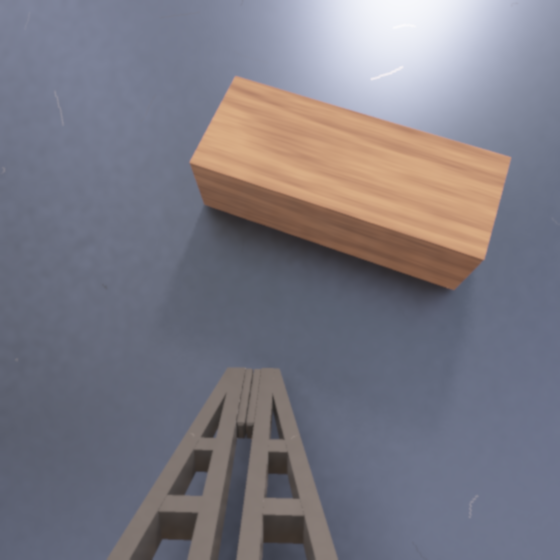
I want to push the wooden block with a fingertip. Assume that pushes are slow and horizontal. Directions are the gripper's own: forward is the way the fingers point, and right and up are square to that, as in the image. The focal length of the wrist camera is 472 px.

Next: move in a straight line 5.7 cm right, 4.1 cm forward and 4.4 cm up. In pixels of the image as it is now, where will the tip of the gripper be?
(452, 175)

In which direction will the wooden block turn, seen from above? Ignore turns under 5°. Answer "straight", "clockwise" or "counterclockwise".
counterclockwise

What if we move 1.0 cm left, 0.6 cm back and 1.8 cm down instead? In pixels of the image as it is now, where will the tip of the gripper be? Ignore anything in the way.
(217, 446)

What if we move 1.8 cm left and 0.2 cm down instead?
(182, 378)
